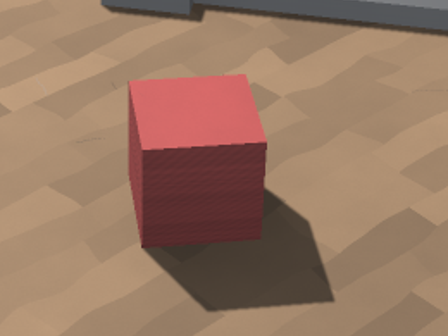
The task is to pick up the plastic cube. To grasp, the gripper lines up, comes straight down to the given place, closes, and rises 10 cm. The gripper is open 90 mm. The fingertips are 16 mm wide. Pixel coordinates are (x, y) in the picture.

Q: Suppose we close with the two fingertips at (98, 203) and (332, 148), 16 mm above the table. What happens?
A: It's held firmly, and lifts cleanly.
